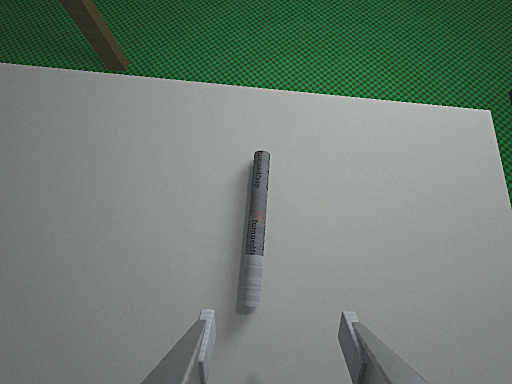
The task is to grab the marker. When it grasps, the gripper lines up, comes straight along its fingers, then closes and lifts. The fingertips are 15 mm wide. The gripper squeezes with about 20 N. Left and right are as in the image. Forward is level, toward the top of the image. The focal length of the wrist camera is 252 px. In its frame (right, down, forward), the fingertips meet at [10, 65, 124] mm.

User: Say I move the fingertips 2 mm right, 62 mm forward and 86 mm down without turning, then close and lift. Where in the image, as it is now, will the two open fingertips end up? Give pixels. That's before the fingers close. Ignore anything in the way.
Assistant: [236, 229] and [304, 230]

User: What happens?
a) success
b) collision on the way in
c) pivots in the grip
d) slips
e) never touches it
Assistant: a
